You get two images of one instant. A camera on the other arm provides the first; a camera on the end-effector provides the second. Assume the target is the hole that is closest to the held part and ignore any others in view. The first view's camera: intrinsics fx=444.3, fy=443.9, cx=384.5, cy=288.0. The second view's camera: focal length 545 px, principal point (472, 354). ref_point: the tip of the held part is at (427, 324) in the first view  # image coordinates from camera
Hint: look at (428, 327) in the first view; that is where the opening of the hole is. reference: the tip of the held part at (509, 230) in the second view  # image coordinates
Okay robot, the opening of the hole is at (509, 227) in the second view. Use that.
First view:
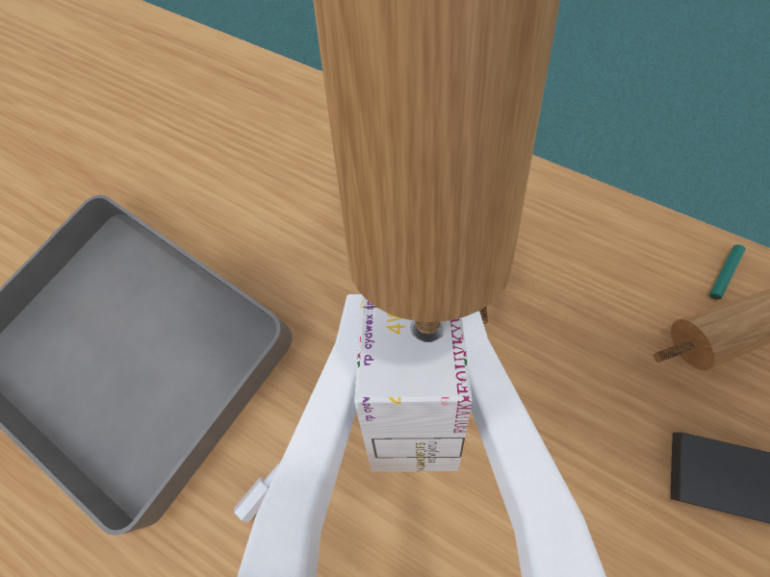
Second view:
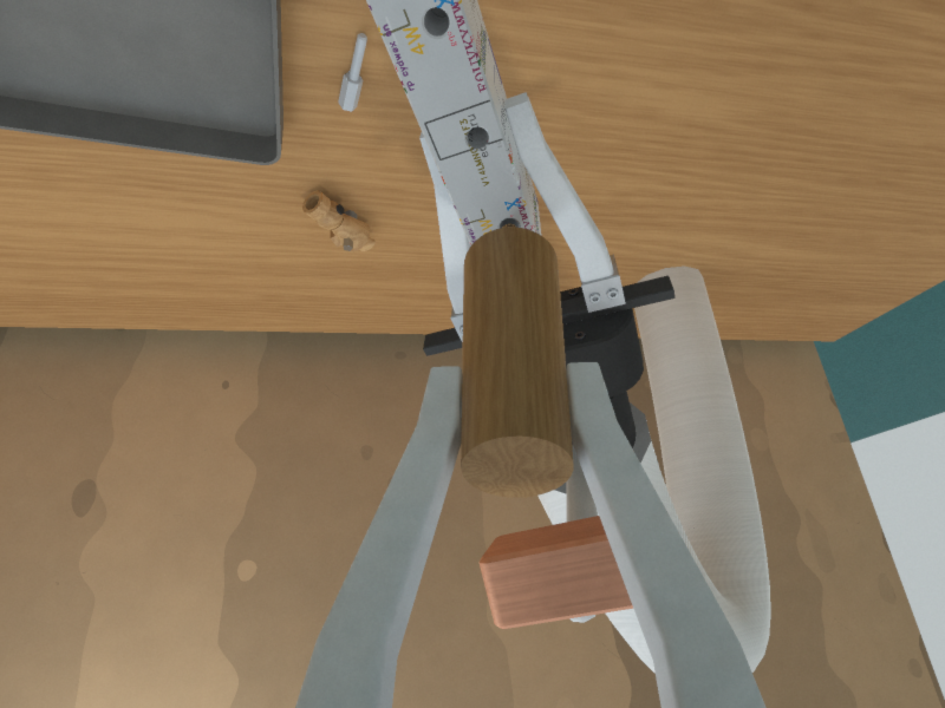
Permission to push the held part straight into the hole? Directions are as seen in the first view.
Yes. It's lined up and straight, so guide it straight in.
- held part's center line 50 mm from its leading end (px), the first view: (431, 133)
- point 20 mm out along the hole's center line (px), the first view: (429, 271)
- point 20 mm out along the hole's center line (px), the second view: (510, 259)
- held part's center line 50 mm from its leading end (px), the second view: (512, 320)
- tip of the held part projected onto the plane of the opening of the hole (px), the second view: (509, 227)
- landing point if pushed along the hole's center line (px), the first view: (427, 327)
